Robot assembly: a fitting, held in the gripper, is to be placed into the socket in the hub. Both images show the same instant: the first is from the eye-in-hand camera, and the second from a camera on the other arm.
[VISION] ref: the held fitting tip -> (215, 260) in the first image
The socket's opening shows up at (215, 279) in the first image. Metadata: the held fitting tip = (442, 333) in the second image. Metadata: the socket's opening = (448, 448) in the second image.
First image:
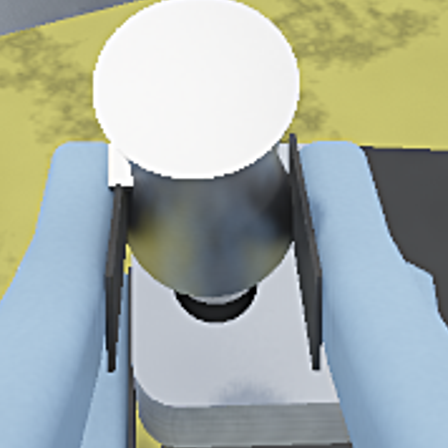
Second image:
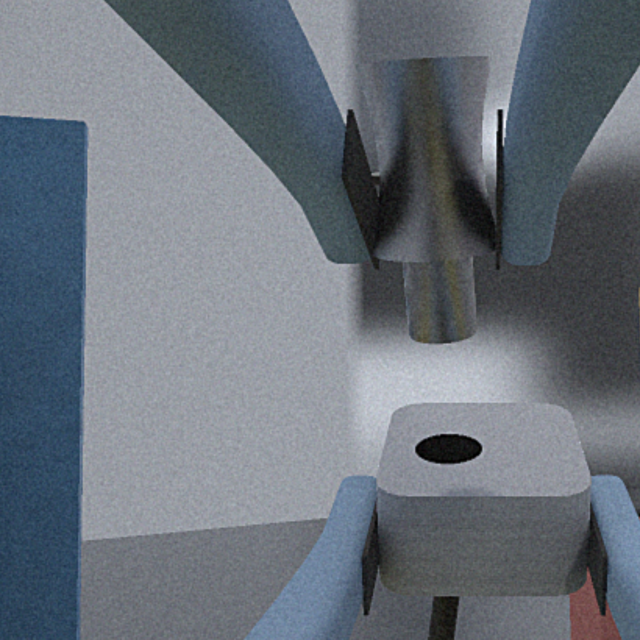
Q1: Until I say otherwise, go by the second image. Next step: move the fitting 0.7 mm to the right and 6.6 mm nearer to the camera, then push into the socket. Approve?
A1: Not yet. That move goes the wrong way. Tilt the fitting's rear end 3 degrees to the right, pivoting on its tip. Shift the fitting 0.7 mm to the right and 6.6 mm further from the camera. Then push it straight in.
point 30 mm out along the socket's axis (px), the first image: (218, 173)
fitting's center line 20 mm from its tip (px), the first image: (206, 179)
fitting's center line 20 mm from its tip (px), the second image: (433, 200)
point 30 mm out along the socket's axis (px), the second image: (447, 271)
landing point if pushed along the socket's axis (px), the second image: (444, 467)
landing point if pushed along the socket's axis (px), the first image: (213, 331)
